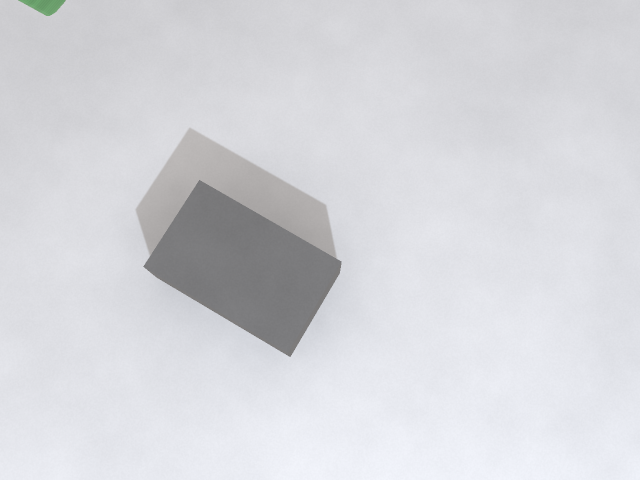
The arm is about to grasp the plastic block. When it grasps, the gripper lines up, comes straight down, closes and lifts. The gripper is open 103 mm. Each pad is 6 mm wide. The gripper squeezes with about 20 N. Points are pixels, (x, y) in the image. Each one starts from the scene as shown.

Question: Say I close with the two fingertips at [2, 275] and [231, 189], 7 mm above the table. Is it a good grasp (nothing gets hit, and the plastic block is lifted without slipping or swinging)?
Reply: No.

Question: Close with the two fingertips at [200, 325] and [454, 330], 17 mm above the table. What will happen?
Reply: A finger catches its edge, and pushes it aside.

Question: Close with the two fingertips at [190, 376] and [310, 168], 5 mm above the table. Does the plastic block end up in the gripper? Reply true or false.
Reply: true

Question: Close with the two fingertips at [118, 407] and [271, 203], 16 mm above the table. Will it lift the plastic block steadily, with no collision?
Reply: Yes.

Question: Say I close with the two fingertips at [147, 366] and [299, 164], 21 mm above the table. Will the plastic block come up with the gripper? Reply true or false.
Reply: true

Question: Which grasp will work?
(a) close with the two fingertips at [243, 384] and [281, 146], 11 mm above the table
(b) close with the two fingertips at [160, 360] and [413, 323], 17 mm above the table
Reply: (a)

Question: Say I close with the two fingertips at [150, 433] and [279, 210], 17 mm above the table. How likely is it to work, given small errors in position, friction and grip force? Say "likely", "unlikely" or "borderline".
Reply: likely

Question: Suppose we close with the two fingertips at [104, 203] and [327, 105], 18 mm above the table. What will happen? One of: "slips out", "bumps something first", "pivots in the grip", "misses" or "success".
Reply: misses

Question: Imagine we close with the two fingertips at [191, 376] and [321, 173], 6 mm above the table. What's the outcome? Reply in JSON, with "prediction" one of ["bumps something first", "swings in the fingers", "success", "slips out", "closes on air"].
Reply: {"prediction": "success"}
